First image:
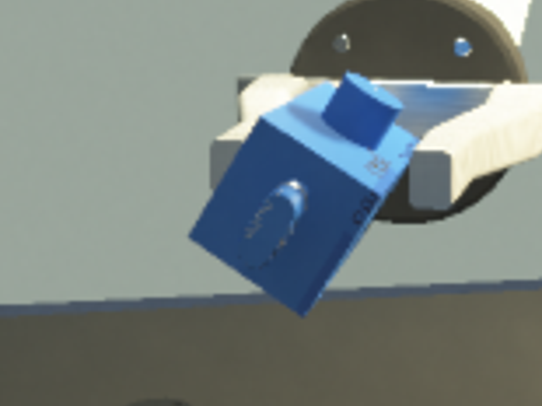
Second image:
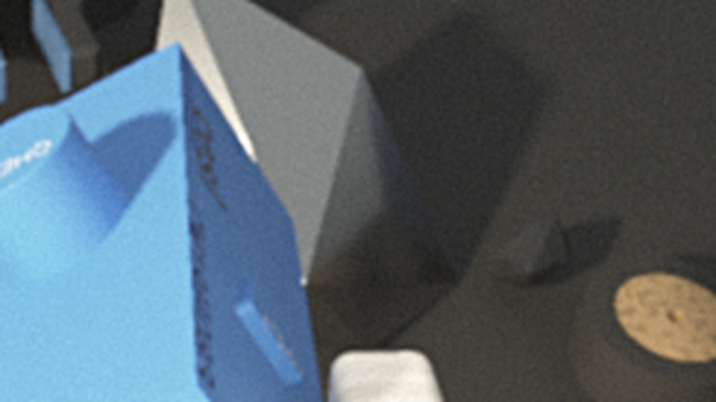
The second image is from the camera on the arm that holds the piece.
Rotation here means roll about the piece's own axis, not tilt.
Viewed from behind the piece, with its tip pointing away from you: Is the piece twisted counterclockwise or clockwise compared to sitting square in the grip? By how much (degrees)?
counterclockwise, 30.7 degrees
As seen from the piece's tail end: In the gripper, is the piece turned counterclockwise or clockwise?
counterclockwise
